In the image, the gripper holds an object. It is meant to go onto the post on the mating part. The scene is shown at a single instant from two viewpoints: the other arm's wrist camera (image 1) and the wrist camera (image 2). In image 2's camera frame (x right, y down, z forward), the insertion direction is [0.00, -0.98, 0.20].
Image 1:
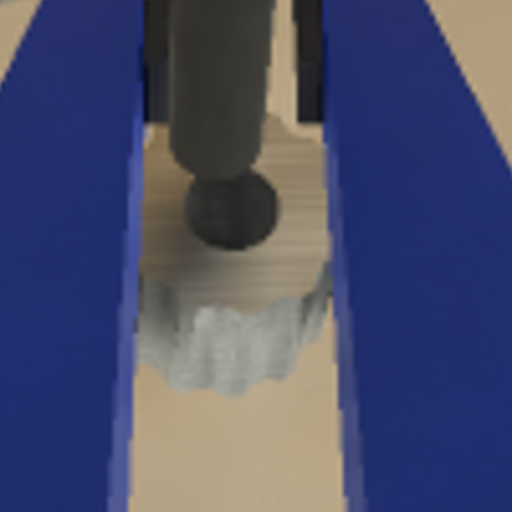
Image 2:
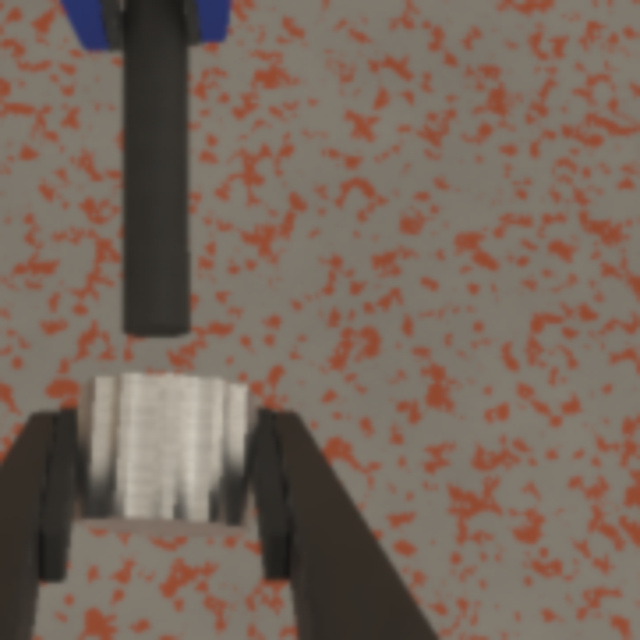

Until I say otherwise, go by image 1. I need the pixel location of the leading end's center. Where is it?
(231, 207)
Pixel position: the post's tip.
(215, 138)
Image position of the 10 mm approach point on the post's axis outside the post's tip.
(211, 203)
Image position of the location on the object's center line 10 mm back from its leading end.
(221, 268)
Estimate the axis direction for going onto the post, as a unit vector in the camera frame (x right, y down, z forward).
[0.04, -0.65, -0.76]
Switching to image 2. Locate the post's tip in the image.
(156, 331)
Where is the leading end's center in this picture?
(168, 390)
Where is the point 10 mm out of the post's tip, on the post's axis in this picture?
(156, 425)
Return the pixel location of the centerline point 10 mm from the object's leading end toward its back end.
(163, 486)
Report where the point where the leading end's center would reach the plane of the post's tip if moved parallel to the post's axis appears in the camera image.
(168, 326)
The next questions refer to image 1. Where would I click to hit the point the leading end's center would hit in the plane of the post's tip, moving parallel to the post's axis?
(235, 163)
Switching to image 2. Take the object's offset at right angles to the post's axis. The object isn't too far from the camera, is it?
No, it isn't.
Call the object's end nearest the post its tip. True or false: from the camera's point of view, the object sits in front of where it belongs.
True
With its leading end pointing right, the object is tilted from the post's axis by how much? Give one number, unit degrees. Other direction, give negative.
3
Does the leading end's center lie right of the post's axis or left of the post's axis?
right
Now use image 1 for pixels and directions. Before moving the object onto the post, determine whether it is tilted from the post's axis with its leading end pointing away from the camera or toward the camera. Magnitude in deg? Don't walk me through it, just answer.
0°
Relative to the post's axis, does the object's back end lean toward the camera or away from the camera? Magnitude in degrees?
0°
